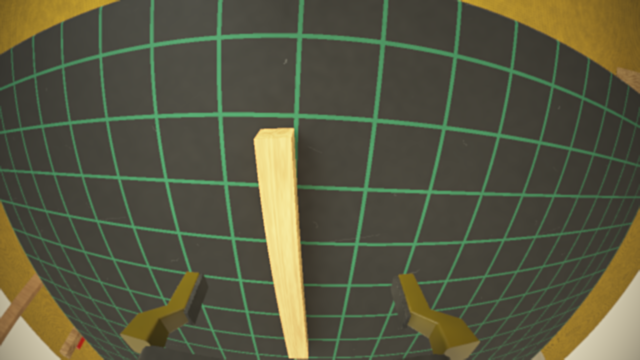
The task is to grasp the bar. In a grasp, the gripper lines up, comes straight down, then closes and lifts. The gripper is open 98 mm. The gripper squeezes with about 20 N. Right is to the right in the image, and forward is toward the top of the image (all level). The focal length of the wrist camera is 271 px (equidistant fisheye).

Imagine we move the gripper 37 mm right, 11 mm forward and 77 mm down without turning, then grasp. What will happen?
A finger hits the bar on the way in.

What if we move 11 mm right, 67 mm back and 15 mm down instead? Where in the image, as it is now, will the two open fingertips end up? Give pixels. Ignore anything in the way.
[251, 327] and [386, 325]

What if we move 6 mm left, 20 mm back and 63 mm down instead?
[230, 237] and [361, 238]

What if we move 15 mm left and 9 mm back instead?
[186, 288] and [362, 294]

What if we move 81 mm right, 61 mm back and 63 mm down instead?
[343, 276] and [451, 268]

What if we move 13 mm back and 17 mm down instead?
[219, 274] and [381, 275]

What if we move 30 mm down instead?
[220, 245] and [381, 246]

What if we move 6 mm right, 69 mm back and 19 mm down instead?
[246, 324] and [378, 323]
